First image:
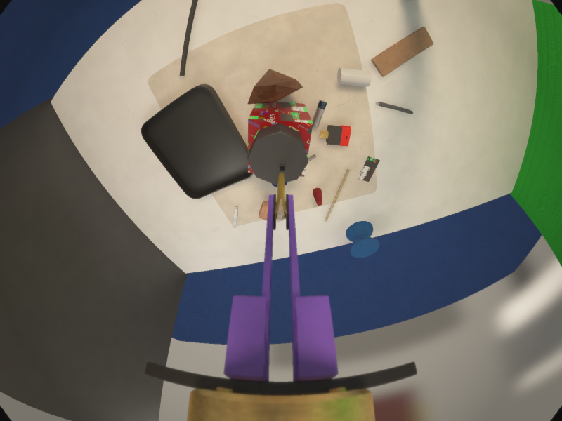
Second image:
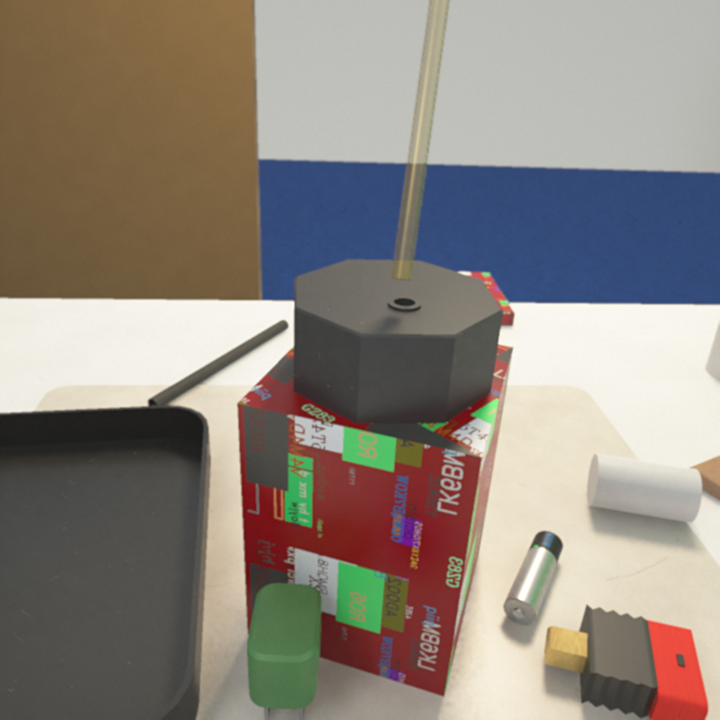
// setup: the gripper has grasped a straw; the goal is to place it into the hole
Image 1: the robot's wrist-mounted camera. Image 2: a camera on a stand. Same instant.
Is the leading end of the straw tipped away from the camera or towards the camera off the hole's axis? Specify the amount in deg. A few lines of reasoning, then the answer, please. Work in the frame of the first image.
If it were straight, the straw would be seen about 32° from end-on
It's seen about 8° from end-on
Its tail end leans 32 - 8 = 24° towards the camera, so its leading end points away from the camera
Answer: away, 24°
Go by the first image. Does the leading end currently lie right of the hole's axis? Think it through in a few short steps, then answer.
Leading end at (281, 175), hole at (282, 168)
Gap along the axis ≈ 9.5 mm
Pushed straight in, it lands at (281, 171)
Its miss has a component of 1.0 px left
Scale that way ≈ 0.79 px/mm
Offset = 1.0 / 0.79 = 1.3 mm
Answer: no
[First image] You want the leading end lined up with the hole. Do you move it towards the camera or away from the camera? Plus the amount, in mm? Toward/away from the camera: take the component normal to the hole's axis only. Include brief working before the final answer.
The first image: leading end at (281, 175), hole at (282, 168)
The second image: leading end at (401, 279), hole at (404, 302)
Let g be the gap along the axis, d the offset away from the first image's camera, and s the offset to the right in the first image
s ≈ -1.2 mm
In the first image it looks 8.2 mm out along the axis: 0.51 g + 0.86 d = 8.2
In the second image it looks 7.4 mm out along the axis: 0.93 g - 0.37 d - 0.05 s = 7.4
Solving: g = 9.5 mm, d = 3.9 mm
Answer: towards, 3.9 mm
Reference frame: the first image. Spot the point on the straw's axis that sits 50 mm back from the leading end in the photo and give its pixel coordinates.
(281, 182)
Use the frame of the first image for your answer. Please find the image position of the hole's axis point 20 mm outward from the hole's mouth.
(282, 176)
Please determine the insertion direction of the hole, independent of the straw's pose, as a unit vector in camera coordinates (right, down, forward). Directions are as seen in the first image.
[0.00, -0.67, 0.74]
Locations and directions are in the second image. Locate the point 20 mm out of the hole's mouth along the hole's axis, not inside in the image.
(409, 245)
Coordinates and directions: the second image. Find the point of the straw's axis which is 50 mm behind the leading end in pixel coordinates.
(422, 125)
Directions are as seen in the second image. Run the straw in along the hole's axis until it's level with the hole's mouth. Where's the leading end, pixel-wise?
(398, 305)
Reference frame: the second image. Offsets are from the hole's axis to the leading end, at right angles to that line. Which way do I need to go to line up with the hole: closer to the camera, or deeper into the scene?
Deeper into the scene.
